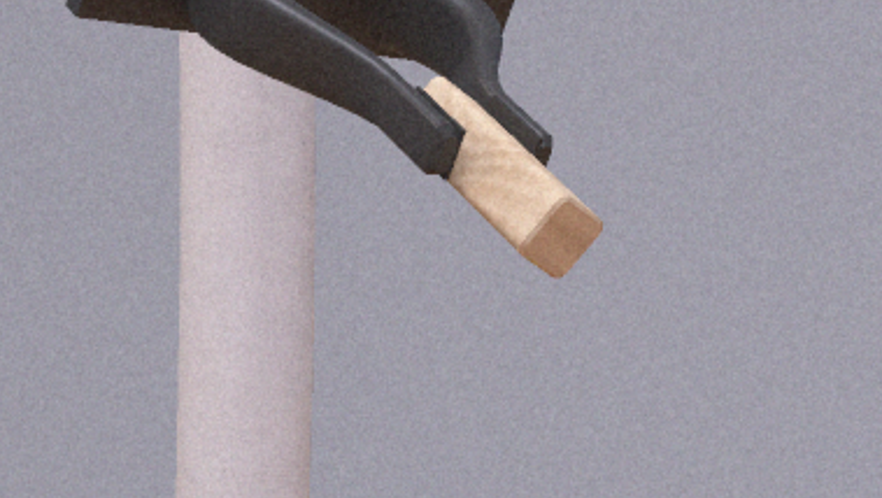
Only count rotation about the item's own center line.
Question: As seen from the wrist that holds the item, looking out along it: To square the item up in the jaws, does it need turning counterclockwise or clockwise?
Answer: Clockwise
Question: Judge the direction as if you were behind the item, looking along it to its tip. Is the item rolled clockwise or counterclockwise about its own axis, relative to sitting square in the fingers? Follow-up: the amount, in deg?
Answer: Counterclockwise, 25 degrees
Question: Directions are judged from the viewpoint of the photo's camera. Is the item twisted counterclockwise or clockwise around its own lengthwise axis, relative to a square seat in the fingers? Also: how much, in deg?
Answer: Clockwise, 25 degrees
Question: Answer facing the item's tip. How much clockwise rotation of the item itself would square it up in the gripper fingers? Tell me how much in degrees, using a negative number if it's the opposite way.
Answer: -25
